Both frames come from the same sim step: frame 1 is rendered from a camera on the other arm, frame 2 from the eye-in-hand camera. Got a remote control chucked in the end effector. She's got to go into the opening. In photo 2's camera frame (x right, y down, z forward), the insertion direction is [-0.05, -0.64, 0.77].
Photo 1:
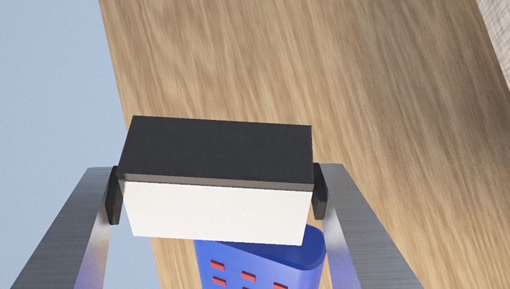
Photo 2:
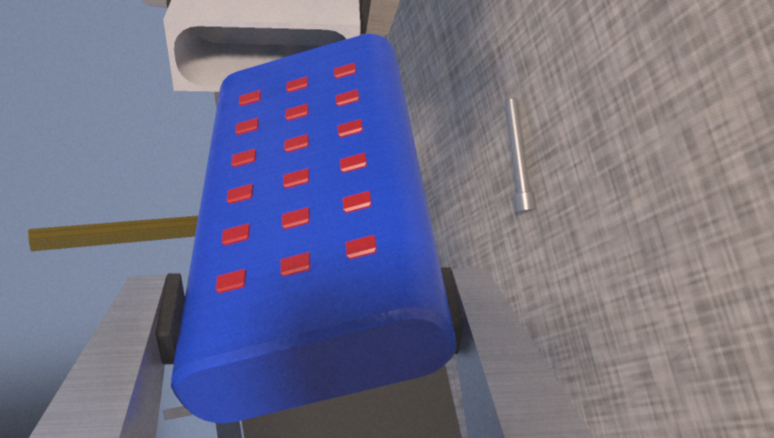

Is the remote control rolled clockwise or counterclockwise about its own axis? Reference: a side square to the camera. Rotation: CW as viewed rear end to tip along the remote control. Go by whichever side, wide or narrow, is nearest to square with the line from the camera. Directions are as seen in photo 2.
counterclockwise
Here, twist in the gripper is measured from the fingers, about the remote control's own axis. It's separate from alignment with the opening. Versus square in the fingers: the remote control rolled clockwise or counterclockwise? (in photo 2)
counterclockwise
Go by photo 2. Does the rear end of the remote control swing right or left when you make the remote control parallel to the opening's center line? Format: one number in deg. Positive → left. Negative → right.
2
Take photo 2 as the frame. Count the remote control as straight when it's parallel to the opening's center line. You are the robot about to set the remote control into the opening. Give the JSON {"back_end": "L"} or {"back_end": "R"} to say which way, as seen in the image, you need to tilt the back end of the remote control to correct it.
{"back_end": "L"}
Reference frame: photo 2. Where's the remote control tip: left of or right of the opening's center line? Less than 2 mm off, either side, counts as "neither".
right
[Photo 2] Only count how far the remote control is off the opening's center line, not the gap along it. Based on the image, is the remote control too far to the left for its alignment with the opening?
No
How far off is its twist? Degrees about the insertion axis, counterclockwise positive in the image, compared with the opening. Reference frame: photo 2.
+18
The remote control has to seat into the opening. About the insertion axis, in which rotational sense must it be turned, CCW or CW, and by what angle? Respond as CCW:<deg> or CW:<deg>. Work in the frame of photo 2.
CW:18
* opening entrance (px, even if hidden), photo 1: (220, 211)
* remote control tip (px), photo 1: (257, 229)
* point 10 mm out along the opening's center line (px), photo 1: (221, 229)
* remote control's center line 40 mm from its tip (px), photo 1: (257, 284)
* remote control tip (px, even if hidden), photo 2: (309, 79)
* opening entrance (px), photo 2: (264, 58)
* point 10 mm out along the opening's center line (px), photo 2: (261, 77)
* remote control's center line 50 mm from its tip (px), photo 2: (311, 201)
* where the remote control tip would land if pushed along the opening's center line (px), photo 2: (310, 61)
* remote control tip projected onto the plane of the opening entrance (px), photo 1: (259, 212)
